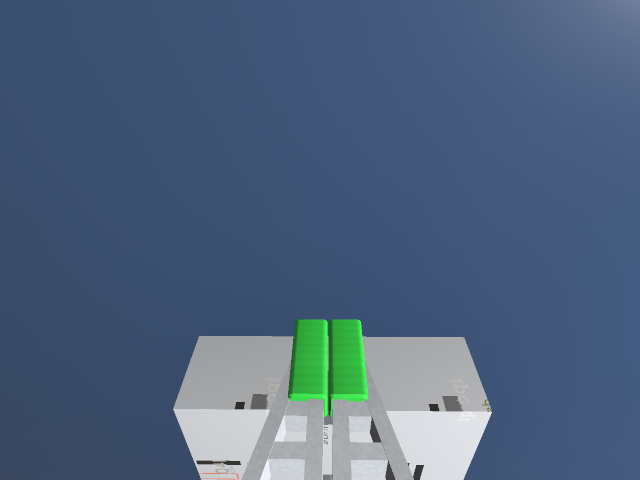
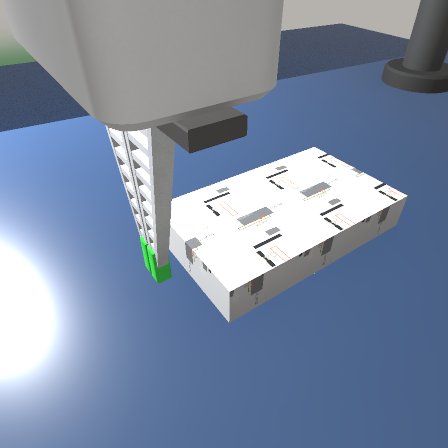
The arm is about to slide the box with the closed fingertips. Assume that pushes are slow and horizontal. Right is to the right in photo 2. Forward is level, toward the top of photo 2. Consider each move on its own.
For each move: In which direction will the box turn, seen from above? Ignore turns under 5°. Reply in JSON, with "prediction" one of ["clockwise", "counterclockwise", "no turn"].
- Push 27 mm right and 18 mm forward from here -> {"prediction": "no turn"}
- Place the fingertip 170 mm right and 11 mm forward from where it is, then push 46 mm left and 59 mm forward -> {"prediction": "counterclockwise"}
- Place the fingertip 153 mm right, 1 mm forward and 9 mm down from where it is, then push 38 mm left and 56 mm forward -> {"prediction": "counterclockwise"}
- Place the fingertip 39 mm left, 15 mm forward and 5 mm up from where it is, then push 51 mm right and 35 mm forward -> {"prediction": "clockwise"}
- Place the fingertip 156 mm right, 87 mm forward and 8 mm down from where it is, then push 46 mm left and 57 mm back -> {"prediction": "clockwise"}
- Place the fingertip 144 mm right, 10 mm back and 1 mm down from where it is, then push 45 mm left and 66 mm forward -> {"prediction": "counterclockwise"}
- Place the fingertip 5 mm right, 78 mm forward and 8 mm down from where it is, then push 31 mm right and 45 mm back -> {"prediction": "counterclockwise"}
